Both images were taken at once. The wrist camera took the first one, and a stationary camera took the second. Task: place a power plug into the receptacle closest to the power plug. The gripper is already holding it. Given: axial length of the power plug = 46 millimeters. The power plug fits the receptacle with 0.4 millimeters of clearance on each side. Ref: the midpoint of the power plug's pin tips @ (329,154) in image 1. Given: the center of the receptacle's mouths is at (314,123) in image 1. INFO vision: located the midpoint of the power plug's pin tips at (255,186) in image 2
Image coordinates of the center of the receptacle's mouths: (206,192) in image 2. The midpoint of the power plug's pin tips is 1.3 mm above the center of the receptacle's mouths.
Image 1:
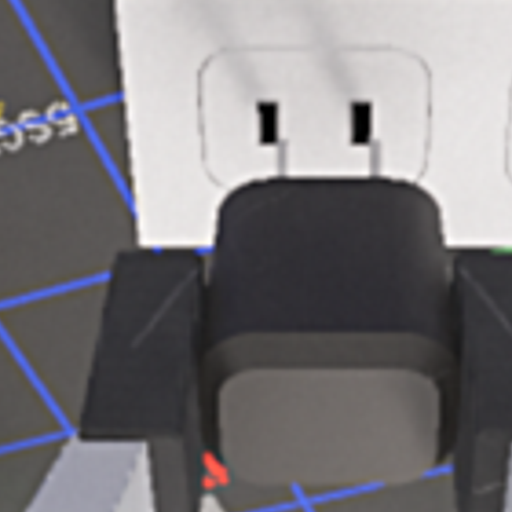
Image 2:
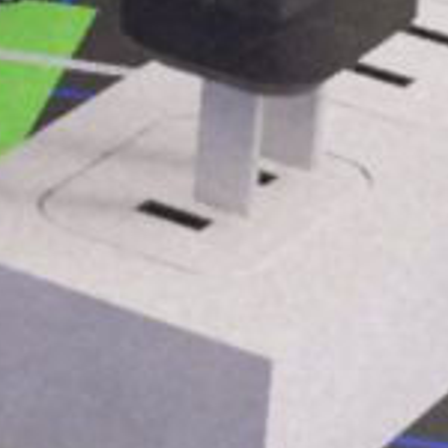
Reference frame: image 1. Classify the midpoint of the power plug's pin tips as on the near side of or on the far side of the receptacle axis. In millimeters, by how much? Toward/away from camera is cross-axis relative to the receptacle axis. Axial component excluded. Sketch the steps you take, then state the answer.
Image 1: tip at (329,154), receptacle at (314,123)
Image 2: tip at (255,186), receptacle at (206,192)
Let g be the gap along the axis, d the offset away from image 1's camera, and s the offset to the right in image 1
s ≈ 2.0 mm
In image 1 it looks 4.3 mm out along the axis: 0.61 g + 0.79 d - 0.01 s = 4.3
In image 2 it looks 1.0 mm out along the axis: 0.89 g - 0.22 d + 0.39 s = 1.0
Solving: g = 1.3 mm, d = 4.4 mm
So: Far side, 4.4 mm
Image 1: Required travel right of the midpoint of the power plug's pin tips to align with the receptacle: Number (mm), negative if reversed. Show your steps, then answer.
Tip at (329,154), receptacle at (314,123)
Gap along the axis ≈ 1.3 mm
Pushed straight in, it lands at (329,148)
Its miss has a component of 14.5 px right
Scale that way ≈ 7.22 px/mm
Offset = 14.5 / 7.22 = 2.0 mm
So: -2.0
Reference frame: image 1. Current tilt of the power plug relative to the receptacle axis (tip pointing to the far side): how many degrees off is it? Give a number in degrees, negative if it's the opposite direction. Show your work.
If it were straight, the power plug would be seen about 39° from end-on
It's seen about 39° from end-on
Its tail end leans 39 - 39 = 0°
So: 0
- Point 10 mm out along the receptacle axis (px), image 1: (314,170)
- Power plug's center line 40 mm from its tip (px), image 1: (329,384)
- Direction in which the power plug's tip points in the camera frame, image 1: [0.00, -0.51, 0.86]
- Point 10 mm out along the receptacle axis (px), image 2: (213,102)
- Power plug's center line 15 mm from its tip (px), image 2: (267,49)
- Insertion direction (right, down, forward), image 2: [-0.06, 0.88, 0.48]
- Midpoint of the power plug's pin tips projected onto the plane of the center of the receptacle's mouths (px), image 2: (254,198)
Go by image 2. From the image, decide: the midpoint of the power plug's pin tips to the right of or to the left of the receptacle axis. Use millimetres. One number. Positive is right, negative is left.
4.8
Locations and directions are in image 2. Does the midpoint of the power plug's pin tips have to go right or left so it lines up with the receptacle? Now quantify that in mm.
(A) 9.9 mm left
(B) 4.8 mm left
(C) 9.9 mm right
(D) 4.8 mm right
B
